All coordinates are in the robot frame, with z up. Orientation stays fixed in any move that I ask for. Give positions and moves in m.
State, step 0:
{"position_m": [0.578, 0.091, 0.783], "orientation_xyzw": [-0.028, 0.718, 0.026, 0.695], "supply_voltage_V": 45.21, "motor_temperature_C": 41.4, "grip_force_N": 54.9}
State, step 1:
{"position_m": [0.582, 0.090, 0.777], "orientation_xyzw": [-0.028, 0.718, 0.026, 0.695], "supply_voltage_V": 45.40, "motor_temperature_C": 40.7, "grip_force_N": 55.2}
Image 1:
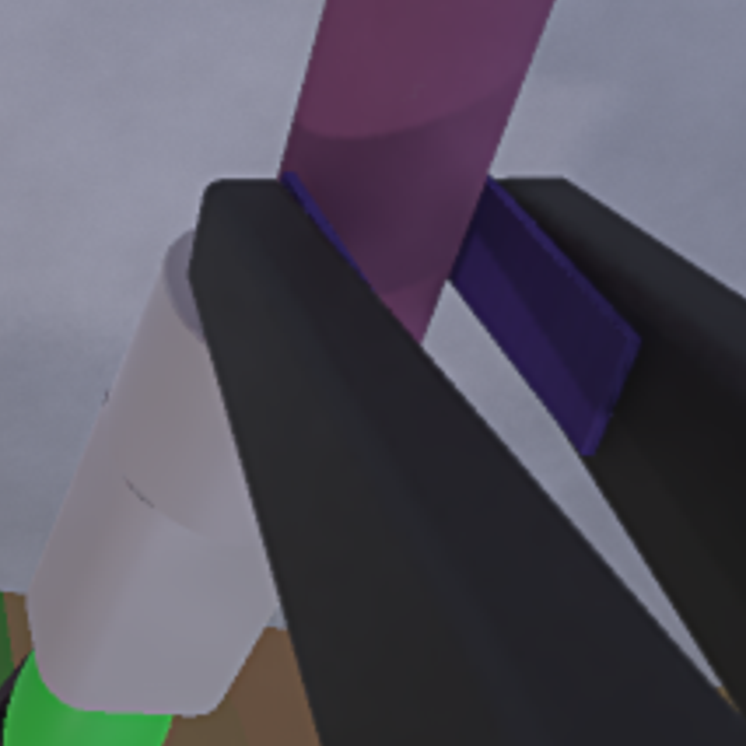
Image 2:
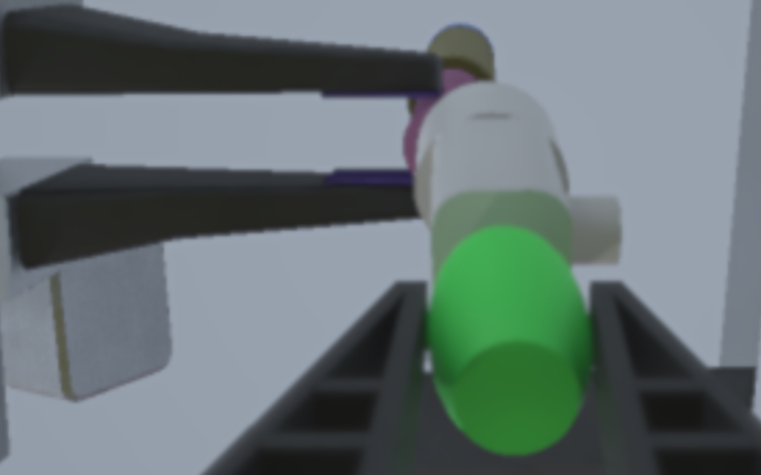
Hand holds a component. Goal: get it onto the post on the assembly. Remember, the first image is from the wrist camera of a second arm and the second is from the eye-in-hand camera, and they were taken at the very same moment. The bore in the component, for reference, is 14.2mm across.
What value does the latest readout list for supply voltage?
45.40 V
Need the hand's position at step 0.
[0.578, 0.091, 0.783]
